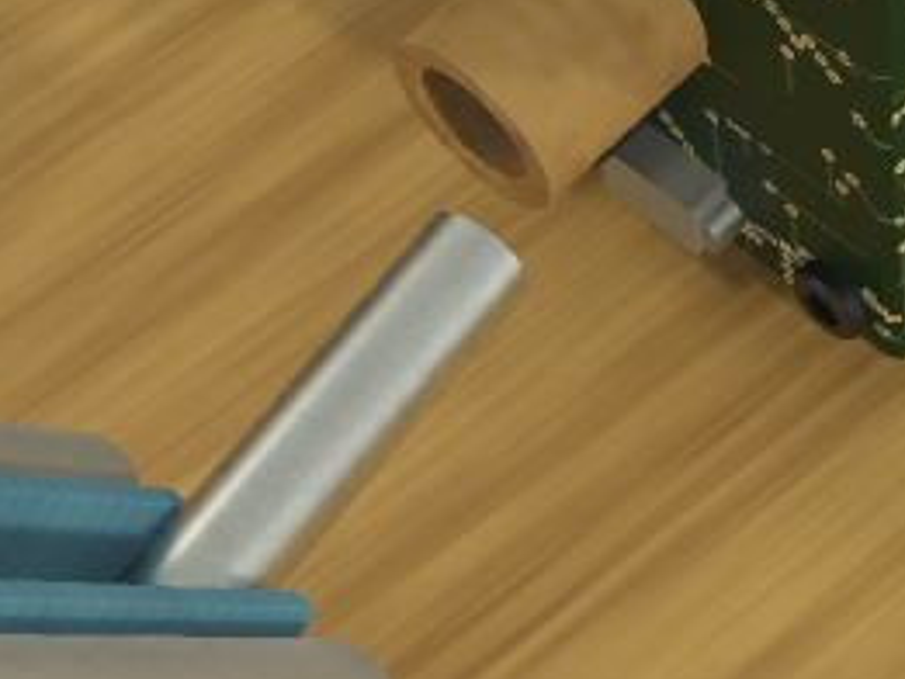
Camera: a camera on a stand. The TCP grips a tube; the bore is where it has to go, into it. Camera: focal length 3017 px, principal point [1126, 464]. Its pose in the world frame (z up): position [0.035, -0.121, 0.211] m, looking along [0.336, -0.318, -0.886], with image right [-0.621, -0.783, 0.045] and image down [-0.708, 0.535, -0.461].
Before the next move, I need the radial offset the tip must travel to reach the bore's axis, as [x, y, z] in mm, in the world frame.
[7.8, 1.8, -0.3]
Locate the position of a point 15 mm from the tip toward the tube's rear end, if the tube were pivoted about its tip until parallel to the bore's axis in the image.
[321, 401]
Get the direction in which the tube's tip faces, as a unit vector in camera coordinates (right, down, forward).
[0.52, -0.74, 0.42]
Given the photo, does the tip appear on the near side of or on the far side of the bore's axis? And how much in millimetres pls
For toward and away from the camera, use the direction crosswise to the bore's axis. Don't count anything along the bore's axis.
near side, 4 mm
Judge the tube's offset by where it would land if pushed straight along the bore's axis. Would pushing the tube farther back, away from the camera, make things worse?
No
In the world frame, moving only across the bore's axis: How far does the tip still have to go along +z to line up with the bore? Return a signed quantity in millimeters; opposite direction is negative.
0
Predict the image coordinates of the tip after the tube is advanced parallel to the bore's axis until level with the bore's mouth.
[553, 187]
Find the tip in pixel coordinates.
[481, 253]
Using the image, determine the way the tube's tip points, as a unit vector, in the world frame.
[0.35, -0.94, -0.01]
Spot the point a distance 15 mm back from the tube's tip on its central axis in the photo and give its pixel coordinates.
[343, 415]
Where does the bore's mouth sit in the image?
[471, 127]
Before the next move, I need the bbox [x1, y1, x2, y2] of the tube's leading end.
[431, 210, 531, 295]
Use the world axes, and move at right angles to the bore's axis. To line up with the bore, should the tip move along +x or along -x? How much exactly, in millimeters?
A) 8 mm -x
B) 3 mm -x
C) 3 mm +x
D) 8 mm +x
D
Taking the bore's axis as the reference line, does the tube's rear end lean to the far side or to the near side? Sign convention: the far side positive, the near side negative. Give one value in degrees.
-4
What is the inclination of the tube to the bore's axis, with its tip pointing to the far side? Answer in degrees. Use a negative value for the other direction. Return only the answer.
+4
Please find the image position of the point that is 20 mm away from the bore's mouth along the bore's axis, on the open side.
[260, 316]
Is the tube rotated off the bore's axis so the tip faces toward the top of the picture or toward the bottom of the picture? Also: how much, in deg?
up, 6 deg
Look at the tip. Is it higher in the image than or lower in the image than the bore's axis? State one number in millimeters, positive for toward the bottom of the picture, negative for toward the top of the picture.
+7
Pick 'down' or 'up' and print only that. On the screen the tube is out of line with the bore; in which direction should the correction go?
up
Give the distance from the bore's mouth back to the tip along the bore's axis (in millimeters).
7 mm
